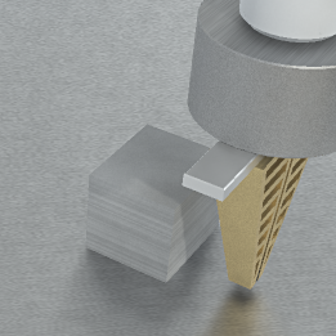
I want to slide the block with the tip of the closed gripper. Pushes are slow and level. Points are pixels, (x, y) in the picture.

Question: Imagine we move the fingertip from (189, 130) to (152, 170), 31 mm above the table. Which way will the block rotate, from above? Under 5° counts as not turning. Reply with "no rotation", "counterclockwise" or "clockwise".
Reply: counterclockwise
